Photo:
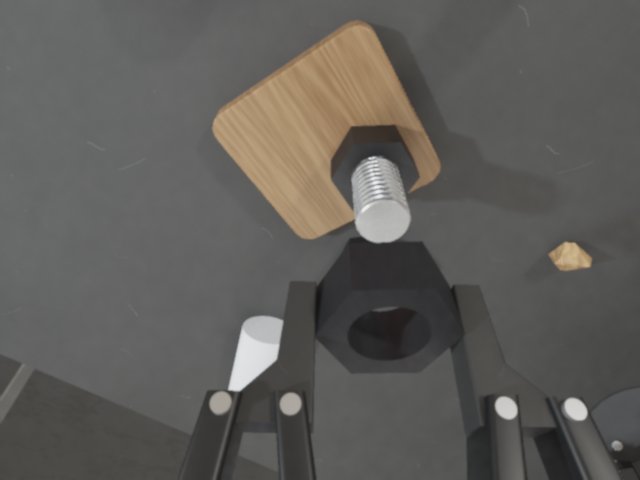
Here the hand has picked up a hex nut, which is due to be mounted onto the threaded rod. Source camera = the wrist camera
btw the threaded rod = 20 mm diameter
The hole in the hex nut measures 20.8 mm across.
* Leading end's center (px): [382, 286]
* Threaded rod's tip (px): [383, 223]
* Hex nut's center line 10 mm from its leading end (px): [386, 313]
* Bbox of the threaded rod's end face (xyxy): [358, 202, 409, 242]
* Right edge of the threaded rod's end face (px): [409, 218]
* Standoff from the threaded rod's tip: 38.2 mm
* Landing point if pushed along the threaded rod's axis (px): [370, 208]
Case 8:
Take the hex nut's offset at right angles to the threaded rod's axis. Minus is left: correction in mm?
3.7 mm
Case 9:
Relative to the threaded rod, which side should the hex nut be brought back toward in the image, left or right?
Right
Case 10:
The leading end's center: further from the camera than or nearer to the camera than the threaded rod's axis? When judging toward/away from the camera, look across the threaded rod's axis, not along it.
Nearer
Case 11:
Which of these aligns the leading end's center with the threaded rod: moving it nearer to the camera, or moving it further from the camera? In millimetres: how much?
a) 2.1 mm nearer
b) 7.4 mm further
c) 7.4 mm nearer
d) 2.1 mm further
b
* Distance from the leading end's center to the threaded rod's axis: 8.3 mm
